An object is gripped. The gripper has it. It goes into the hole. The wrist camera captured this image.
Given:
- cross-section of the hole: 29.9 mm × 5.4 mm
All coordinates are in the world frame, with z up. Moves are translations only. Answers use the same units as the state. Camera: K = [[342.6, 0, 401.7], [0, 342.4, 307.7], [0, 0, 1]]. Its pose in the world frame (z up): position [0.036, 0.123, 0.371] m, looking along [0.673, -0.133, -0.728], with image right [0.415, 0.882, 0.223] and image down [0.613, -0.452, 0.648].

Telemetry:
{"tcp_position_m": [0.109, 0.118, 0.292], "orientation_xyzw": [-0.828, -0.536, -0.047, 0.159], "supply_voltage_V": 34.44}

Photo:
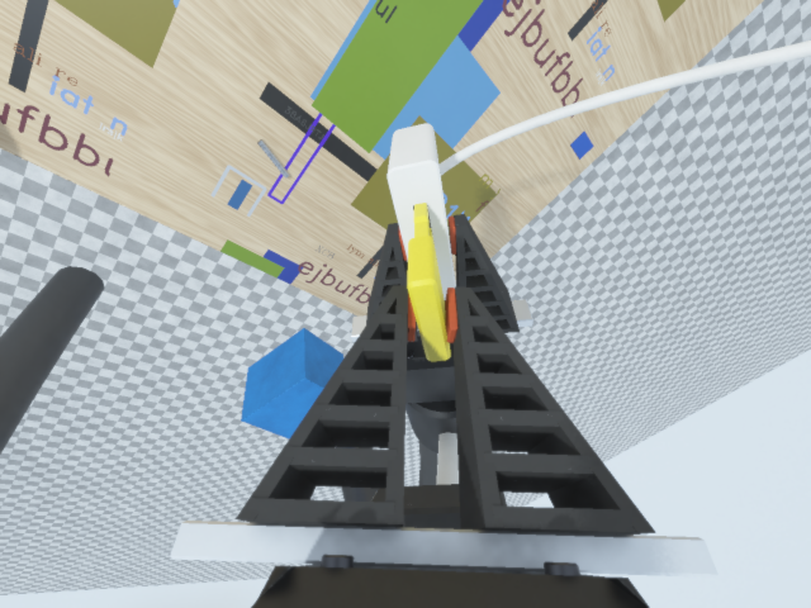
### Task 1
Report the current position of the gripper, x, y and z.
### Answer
[0.109, 0.118, 0.292]
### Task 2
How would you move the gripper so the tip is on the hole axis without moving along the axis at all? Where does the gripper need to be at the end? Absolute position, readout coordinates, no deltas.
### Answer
[0.111, 0.117, 0.292]
